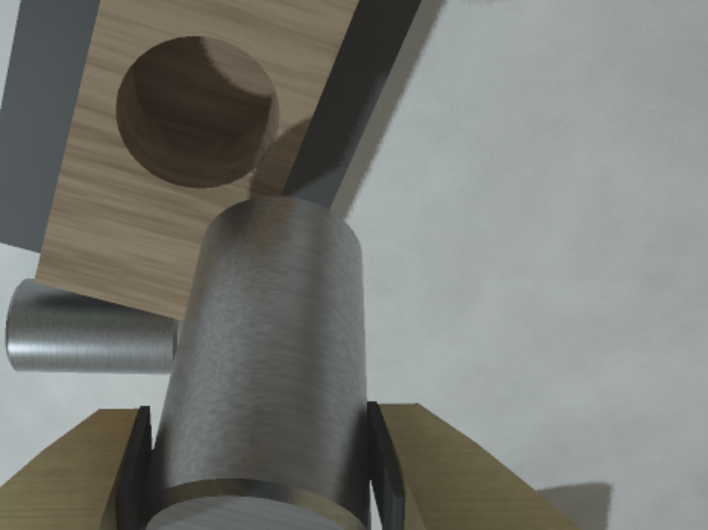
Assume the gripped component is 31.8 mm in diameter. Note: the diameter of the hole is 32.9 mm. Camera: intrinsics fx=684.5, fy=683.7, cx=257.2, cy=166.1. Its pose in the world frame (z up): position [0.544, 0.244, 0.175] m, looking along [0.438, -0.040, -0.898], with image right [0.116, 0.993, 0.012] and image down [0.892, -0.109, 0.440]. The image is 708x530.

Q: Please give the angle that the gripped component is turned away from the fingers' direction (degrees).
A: 24
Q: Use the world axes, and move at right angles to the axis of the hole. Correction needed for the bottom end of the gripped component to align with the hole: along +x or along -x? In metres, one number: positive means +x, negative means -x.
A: -0.0255
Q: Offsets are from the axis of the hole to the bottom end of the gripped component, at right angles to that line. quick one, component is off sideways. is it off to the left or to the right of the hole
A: to the right
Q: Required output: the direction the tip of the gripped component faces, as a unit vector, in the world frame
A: [-0.18, 0.13, -0.97]
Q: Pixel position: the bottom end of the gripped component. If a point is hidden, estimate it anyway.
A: (281, 253)
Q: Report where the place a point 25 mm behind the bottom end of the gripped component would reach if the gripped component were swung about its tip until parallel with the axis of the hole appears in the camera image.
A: (287, 336)
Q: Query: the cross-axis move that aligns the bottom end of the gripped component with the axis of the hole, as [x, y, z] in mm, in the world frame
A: [-25.5, -13.7, 0.0]
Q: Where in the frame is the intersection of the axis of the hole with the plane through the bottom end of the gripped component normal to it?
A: (192, 144)
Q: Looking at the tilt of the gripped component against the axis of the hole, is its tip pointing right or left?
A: right
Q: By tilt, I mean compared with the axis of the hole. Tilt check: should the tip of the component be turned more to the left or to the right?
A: left
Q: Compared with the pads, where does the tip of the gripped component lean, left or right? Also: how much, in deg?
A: 6° right
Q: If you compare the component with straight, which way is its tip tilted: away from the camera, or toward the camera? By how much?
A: Toward the camera, 12 degrees
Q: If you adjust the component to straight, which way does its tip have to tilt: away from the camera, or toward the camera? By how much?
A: Away from the camera, 12 degrees
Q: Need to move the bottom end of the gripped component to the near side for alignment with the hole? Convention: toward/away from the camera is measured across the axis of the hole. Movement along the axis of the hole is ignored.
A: yes
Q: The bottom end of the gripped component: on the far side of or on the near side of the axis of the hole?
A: far side
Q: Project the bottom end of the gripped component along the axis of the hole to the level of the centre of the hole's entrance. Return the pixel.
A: (278, 217)
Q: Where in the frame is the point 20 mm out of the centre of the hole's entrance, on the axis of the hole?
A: (190, 159)
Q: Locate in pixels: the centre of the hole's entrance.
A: (197, 116)
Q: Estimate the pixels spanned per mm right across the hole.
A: 5.0
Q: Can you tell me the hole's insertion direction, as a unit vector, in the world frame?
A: [0.00, 0.00, -1.00]
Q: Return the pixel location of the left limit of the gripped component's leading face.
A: (209, 246)
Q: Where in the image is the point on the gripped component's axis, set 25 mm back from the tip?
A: (271, 357)
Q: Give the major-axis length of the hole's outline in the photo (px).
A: 164
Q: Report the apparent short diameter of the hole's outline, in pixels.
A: 151
